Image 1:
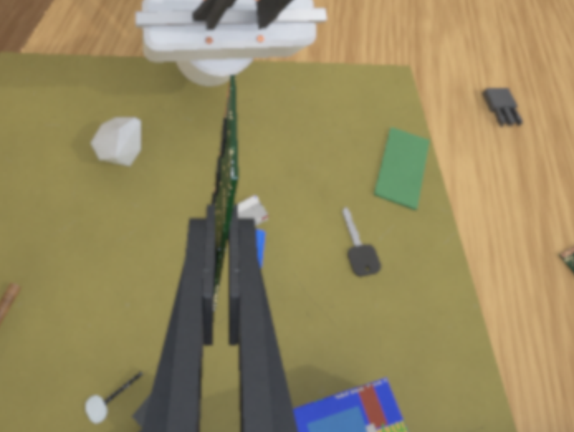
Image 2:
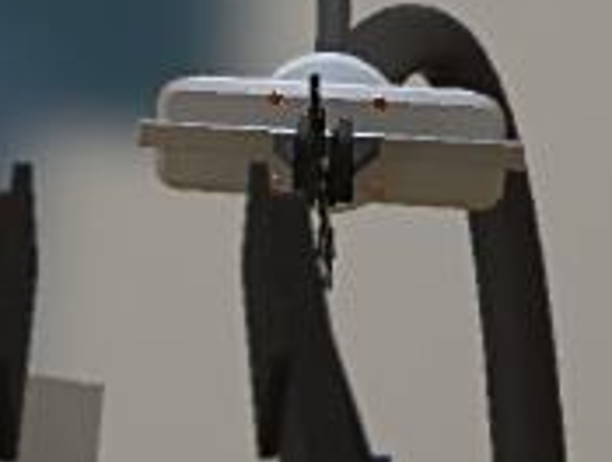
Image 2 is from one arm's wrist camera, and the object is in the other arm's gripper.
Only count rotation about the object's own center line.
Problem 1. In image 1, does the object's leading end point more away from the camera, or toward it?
Away
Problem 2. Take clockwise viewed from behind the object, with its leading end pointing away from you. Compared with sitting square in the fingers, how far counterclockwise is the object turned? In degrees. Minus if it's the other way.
-6
